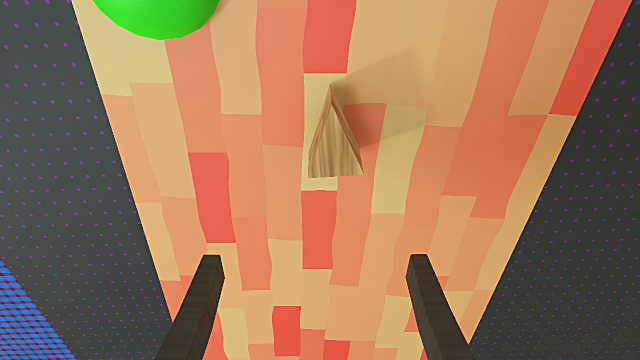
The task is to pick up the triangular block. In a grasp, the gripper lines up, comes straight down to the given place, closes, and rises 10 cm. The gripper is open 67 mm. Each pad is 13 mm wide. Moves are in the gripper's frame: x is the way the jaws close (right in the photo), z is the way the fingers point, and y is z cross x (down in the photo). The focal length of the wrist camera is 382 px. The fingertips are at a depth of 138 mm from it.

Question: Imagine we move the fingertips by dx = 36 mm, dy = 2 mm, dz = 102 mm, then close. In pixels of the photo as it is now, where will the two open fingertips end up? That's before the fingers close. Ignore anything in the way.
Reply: [319, 133] and [434, 134]

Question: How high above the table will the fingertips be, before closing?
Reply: 8 mm

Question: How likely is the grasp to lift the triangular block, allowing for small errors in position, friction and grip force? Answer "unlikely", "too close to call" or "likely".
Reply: unlikely

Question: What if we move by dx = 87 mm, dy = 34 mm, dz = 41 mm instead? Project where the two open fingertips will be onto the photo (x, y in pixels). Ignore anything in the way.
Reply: [421, 250] and [554, 250]

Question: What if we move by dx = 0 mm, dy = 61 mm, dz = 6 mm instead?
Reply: [243, 344] and [386, 344]

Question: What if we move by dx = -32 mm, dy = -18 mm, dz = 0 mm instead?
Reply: [118, 230] and [320, 230]

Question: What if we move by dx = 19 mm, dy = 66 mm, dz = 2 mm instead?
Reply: [284, 359] and [427, 359]
